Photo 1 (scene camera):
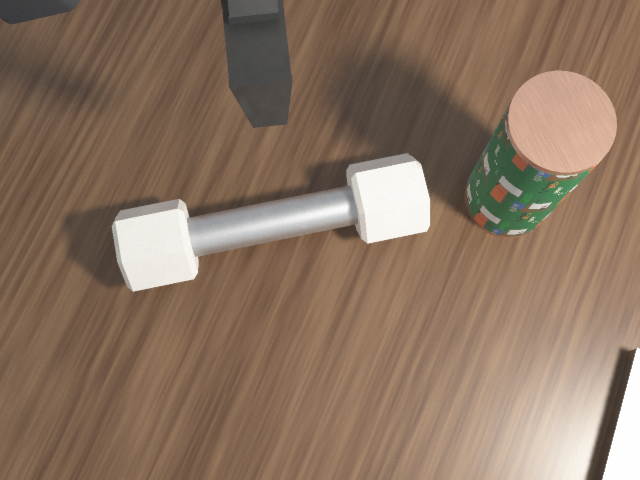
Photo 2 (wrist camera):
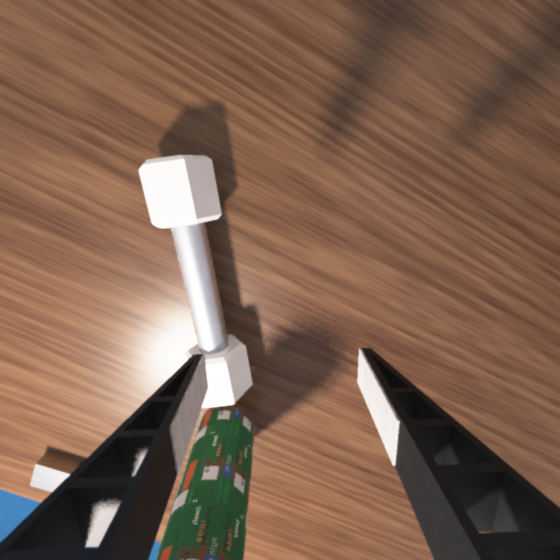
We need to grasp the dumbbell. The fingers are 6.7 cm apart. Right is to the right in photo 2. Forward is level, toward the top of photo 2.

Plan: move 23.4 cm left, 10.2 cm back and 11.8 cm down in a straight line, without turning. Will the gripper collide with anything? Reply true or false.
false
